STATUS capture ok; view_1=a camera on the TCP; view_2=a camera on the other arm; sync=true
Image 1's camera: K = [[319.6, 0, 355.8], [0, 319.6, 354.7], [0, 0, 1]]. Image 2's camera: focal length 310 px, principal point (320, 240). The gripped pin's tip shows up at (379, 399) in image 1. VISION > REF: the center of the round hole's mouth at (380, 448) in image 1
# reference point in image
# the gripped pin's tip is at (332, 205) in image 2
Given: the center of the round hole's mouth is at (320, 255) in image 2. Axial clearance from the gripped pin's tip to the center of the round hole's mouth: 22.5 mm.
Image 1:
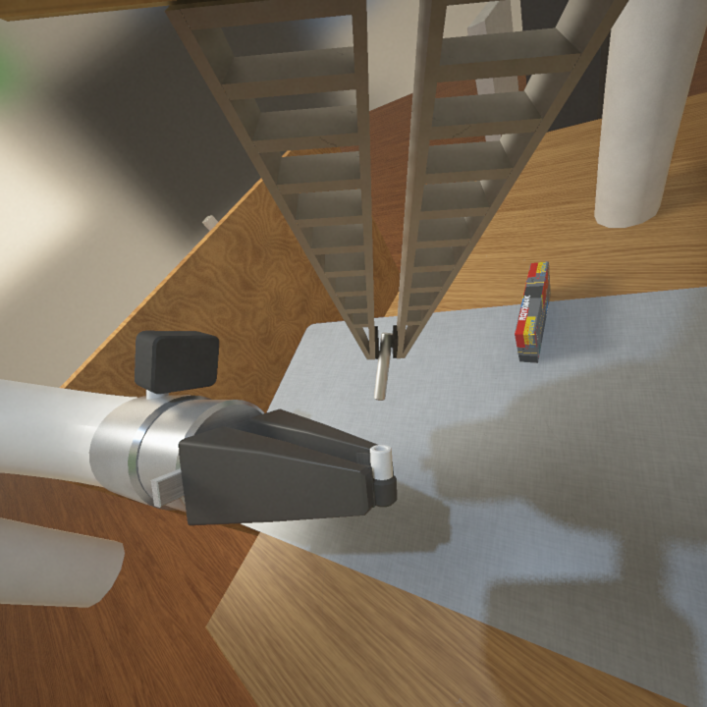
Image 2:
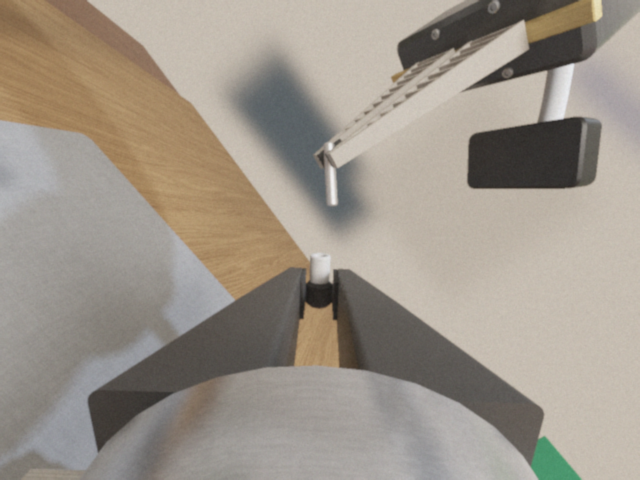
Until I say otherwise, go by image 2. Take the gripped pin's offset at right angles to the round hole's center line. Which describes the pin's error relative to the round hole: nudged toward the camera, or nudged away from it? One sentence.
It's nudged away from the camera.
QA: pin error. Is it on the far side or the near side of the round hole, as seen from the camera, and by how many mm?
Far side, 2.9 mm
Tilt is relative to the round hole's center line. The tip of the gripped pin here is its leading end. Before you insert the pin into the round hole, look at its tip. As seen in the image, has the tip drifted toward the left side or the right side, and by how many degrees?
The right side, 5 degrees
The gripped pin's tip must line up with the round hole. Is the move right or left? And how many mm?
4.7 mm left
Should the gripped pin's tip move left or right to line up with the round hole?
left
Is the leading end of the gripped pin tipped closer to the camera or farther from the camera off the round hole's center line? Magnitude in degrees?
8 degrees closer
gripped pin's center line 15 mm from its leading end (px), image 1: (383, 363)
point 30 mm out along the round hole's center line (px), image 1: (377, 379)
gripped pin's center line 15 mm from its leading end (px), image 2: (330, 172)
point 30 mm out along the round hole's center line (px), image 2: (322, 188)
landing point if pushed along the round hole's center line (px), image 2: (330, 254)
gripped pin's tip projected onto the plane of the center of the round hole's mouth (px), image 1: (381, 453)
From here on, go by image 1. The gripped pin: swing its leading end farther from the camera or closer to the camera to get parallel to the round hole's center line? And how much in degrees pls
1 degree farther
